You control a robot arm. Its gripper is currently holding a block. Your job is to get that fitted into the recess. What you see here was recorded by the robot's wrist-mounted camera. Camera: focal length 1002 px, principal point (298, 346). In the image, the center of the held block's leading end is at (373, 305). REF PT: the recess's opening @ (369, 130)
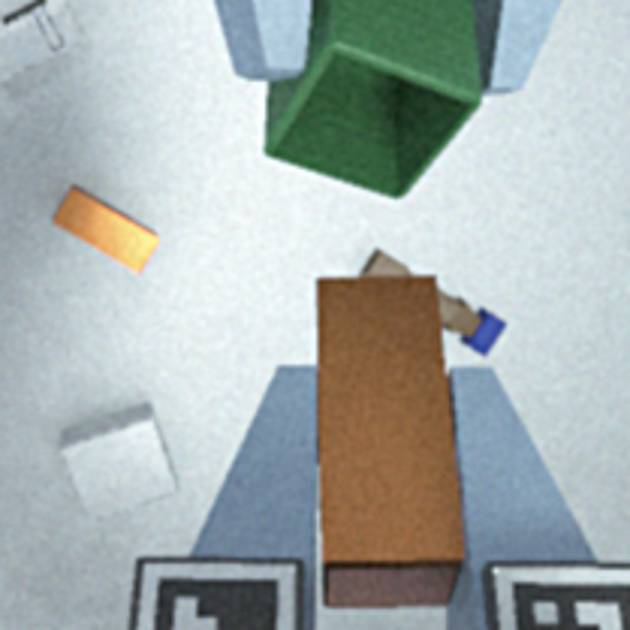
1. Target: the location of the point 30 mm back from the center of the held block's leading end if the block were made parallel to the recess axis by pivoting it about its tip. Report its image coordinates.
(377, 516)
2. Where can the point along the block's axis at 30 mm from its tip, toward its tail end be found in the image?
(385, 517)
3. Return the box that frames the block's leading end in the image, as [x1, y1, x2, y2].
[320, 273, 430, 334]
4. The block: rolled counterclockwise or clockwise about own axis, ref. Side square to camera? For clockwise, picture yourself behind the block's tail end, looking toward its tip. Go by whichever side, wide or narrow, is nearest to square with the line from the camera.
Clockwise
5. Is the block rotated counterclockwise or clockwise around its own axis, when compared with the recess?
Counterclockwise
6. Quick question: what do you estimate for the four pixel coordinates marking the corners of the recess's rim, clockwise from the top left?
(335, 52), (473, 104), (397, 196), (271, 154)
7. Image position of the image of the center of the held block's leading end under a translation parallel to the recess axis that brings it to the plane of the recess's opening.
(371, 211)
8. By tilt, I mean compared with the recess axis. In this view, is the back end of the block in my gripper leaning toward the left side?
No
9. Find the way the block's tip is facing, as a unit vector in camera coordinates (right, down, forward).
[-0.01, -0.85, 0.52]
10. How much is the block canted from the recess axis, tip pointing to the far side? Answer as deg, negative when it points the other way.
-1
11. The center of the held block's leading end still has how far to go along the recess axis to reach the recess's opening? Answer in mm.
16.2 mm
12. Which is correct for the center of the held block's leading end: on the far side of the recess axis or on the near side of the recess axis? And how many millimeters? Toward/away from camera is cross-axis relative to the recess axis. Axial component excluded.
Far side, 16.1 mm
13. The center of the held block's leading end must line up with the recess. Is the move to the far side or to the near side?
Near side
